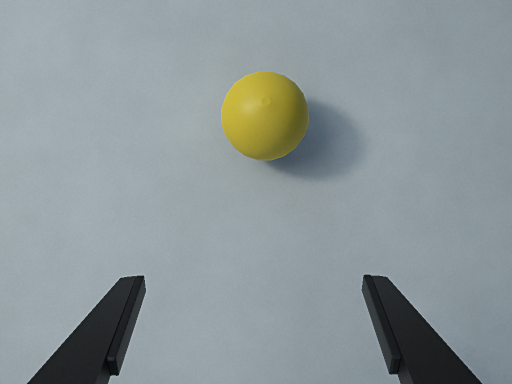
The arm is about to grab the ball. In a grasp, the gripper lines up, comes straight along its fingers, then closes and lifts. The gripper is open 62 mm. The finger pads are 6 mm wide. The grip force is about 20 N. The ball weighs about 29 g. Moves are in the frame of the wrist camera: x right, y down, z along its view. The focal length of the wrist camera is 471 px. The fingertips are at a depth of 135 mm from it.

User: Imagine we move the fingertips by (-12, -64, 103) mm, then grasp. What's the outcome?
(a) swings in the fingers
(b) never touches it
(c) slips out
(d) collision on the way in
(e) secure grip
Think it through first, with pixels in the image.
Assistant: Open fingertips: (168, 116) and (291, 116)
Their height above the table: 28 mm
Way in: a finger hits the ball at (294, 128).
Answer: d
